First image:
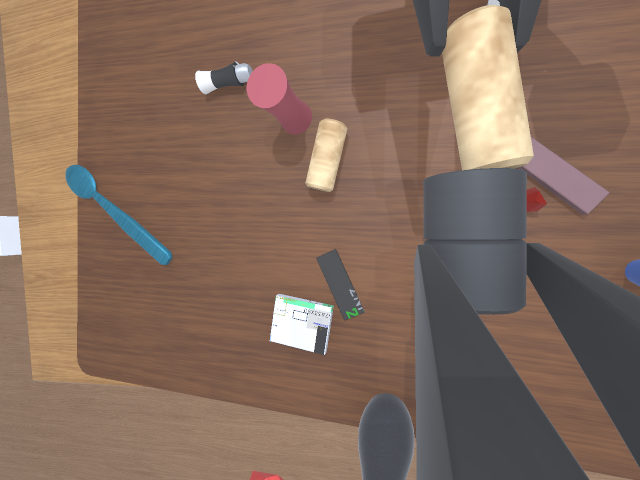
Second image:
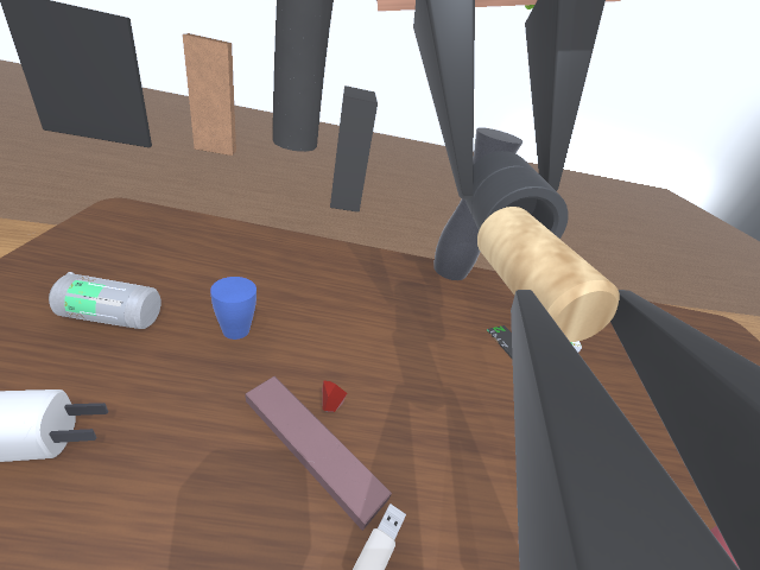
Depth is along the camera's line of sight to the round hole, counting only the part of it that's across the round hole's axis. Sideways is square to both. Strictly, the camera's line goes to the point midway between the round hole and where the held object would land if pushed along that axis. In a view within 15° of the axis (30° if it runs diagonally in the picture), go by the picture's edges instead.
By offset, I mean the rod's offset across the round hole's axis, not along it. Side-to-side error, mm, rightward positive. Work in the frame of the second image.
-7.7 mm
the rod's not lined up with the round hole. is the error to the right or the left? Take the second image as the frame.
to the left
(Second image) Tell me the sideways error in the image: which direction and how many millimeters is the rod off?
Left, 7.7 mm
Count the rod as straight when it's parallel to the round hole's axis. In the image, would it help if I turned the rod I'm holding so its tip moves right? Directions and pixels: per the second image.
Yes
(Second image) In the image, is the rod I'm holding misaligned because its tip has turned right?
No
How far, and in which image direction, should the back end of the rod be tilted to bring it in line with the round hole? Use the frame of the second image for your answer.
8° to the left
